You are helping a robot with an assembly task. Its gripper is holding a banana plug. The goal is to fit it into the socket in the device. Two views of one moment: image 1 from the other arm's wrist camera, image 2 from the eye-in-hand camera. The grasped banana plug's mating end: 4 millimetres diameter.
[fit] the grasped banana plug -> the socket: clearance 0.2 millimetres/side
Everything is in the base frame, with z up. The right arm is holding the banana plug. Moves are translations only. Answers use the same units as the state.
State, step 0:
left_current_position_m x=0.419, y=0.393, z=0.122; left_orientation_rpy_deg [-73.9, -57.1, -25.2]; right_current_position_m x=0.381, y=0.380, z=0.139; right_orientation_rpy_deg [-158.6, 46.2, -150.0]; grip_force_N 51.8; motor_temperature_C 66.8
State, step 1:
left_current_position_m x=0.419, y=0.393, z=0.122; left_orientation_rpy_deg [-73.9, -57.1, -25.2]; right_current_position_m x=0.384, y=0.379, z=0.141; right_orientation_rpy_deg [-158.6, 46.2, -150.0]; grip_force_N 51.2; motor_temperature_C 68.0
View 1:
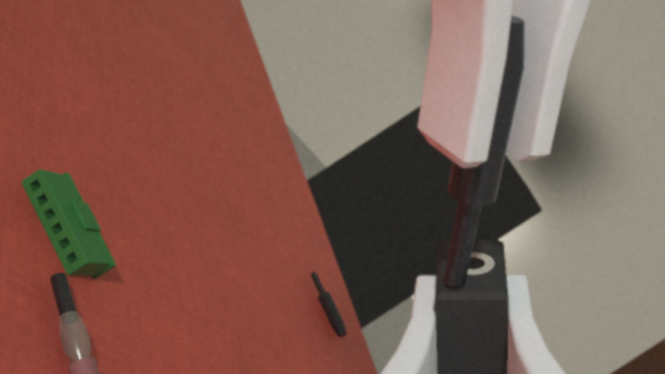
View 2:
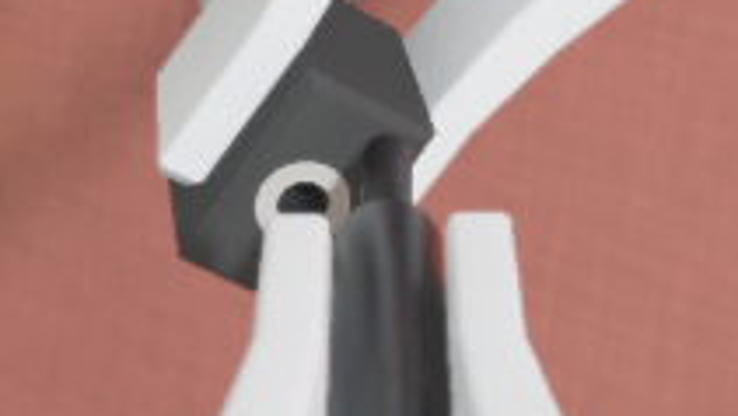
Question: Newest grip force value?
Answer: 51.2 N

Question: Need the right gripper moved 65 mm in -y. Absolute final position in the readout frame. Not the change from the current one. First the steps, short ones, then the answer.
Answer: Now at x=0.384, y=0.379, z=0.141
Move by x=0.000, y=-0.065, z=0.000
x: 0.384 + 0.000 = 0.384
y: 0.379 - 0.065 = 0.314
z: 0.141 + 0.000 = 0.141
Answer: x=0.384, y=0.314, z=0.141
